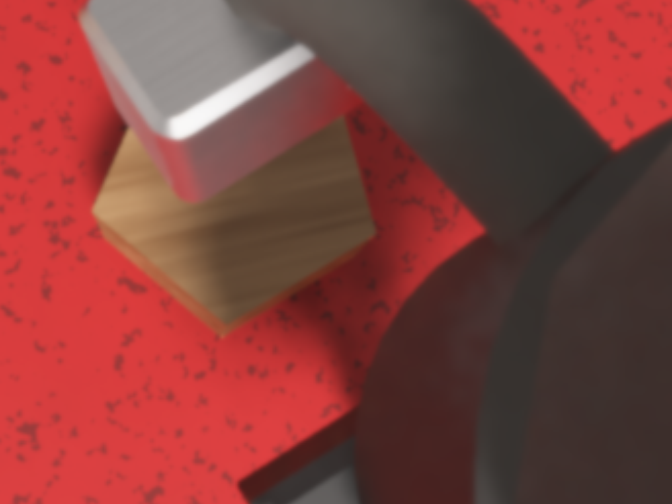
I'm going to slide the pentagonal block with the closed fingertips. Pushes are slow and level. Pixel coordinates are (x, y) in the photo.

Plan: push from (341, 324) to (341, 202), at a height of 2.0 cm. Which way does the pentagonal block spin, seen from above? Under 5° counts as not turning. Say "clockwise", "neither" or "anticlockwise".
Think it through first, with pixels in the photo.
In the photo, it goes mostly up.
The center of mass is at (234, 194).
The push's line passes right of the center of mass.
Pushing up, right of the center of mass, turns it counterclockwise.
Answer: anticlockwise
